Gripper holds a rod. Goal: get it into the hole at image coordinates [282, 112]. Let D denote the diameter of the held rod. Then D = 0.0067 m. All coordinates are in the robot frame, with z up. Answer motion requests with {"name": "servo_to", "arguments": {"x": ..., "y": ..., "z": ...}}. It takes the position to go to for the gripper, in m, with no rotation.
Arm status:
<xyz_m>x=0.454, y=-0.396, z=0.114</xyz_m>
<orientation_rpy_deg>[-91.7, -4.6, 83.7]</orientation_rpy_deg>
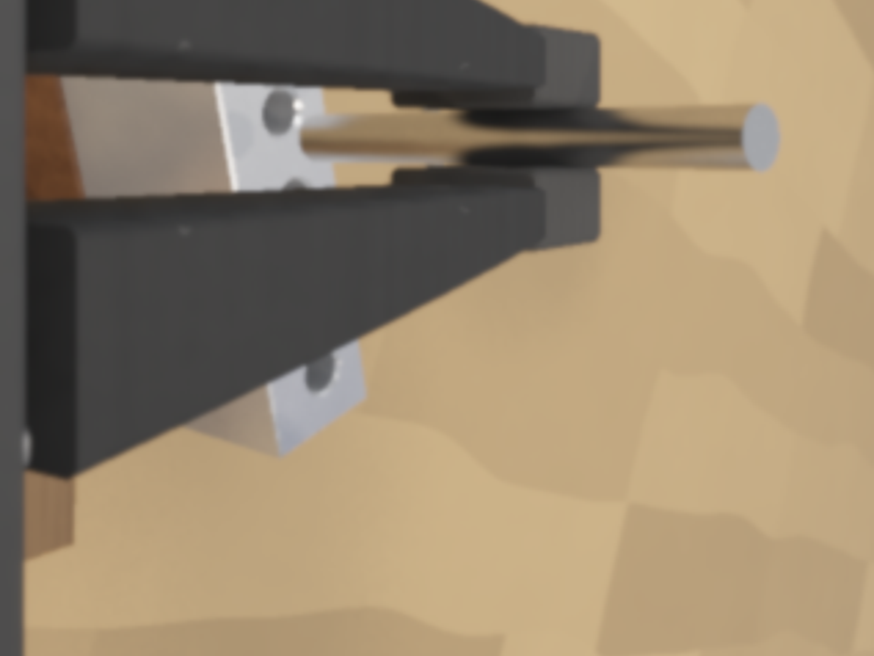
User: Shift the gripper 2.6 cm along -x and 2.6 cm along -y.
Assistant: {"name": "servo_to", "arguments": {"x": 0.428, "y": -0.422, "z": 0.114}}

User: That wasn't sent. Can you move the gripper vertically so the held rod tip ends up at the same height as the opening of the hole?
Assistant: {"name": "servo_to", "arguments": {"x": 0.454, "y": -0.396, "z": 0.101}}
